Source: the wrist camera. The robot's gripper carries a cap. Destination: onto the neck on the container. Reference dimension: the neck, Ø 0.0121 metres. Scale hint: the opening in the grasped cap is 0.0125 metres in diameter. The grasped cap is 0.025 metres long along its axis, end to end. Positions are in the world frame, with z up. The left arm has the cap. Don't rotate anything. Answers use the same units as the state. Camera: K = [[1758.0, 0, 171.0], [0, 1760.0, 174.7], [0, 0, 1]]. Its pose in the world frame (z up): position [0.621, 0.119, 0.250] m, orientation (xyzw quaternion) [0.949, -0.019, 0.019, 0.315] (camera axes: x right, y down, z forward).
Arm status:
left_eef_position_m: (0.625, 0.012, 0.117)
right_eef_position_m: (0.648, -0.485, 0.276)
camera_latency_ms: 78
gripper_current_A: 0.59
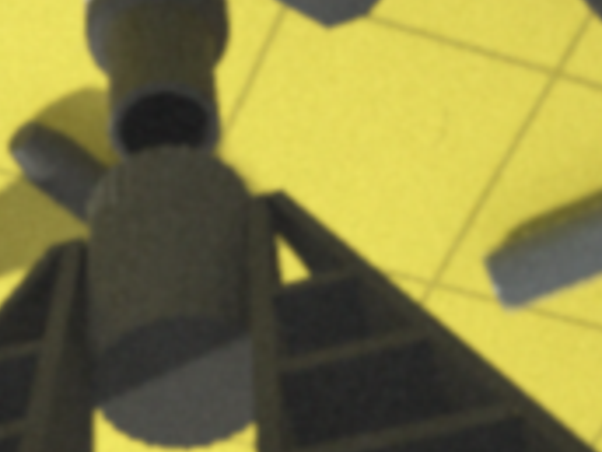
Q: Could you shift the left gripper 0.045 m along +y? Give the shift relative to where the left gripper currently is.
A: (0.000, 0.045, 0.000)
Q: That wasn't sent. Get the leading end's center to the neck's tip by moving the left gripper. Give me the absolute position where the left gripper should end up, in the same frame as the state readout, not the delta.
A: (0.625, 0.012, 0.103)
